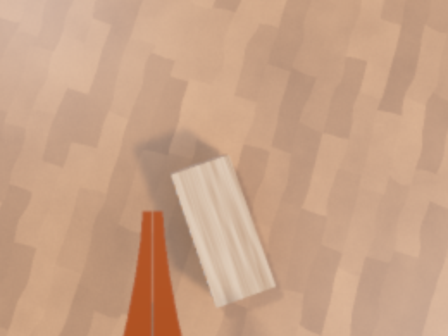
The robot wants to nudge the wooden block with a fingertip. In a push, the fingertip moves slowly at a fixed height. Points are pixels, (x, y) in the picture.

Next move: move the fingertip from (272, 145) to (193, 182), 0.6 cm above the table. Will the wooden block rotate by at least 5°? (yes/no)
yes
